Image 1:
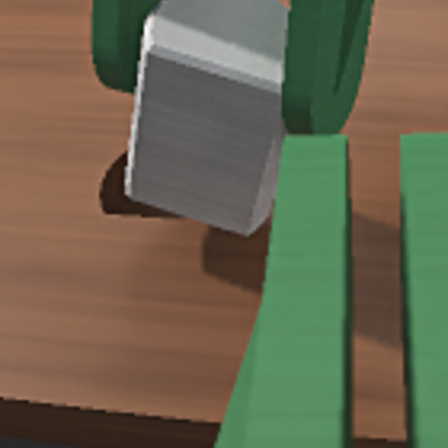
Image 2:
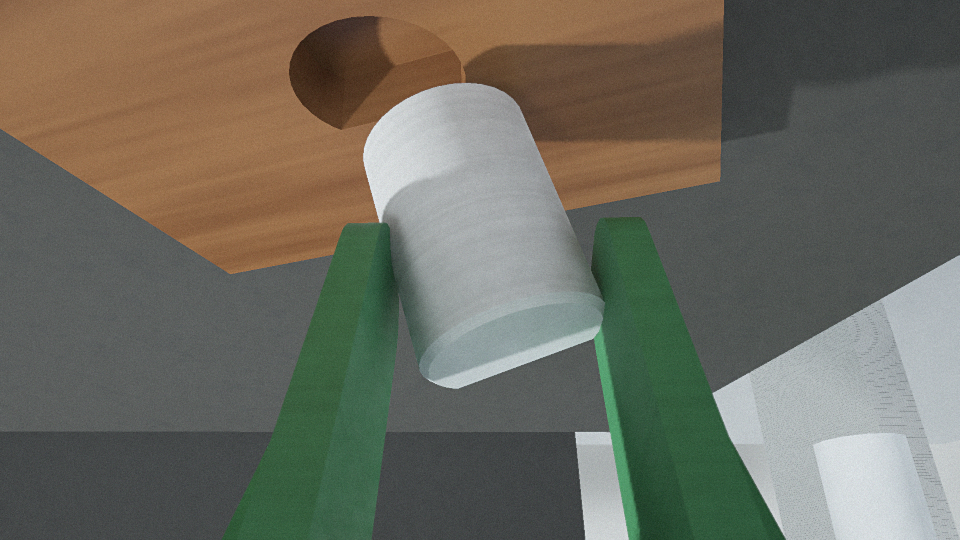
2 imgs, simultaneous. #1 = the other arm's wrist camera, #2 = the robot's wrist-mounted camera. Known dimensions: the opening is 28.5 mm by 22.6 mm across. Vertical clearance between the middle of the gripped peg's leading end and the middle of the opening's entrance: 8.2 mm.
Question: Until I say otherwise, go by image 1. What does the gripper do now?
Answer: Tilt the gripped peg's back end 14 degrees to the left and 7 degrees further from the camera, pivoting on its leading end. Roll it 5 degrees anticlockwise, as seen from its back end. Shift the gripped peg 5.0 mm to the left and 10.2 mm further from the camera. Then slide it straight in.
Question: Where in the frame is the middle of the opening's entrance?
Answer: (171, 185)
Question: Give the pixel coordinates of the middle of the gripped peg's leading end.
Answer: (199, 189)
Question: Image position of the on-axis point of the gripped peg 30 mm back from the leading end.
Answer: (222, 74)
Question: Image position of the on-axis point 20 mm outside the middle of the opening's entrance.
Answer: (155, 110)
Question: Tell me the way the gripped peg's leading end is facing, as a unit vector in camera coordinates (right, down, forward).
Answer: [-0.22, 0.59, 0.77]
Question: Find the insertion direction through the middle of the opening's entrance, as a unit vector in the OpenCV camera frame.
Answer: [0.03, 0.65, 0.76]
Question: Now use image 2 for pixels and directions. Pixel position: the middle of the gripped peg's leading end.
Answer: (443, 141)
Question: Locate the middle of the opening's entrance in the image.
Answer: (379, 84)
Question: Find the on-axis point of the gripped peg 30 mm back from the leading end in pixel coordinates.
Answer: (498, 297)
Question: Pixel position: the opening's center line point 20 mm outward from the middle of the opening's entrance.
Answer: (375, 187)
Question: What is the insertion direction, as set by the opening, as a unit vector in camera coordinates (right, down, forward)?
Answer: [-0.03, -0.90, 0.43]
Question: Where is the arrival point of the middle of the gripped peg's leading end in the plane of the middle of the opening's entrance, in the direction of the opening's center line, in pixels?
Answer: (443, 102)
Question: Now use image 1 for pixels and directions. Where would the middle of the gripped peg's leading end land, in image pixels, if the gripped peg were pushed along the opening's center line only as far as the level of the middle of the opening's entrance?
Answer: (205, 218)
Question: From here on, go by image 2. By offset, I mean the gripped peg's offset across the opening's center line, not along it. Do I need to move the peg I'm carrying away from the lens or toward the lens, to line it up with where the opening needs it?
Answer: I need to move it toward the lens.
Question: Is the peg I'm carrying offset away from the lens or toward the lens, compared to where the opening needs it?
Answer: It's offset away from the lens.
